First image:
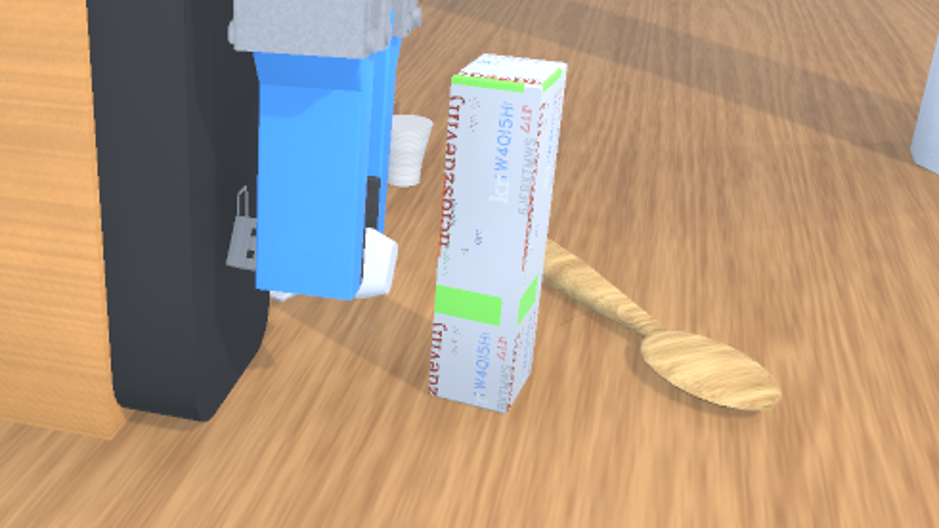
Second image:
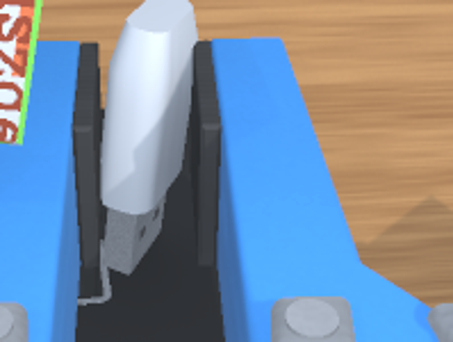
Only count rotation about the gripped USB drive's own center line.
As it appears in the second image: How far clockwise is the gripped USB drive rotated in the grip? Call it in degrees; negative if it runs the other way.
24
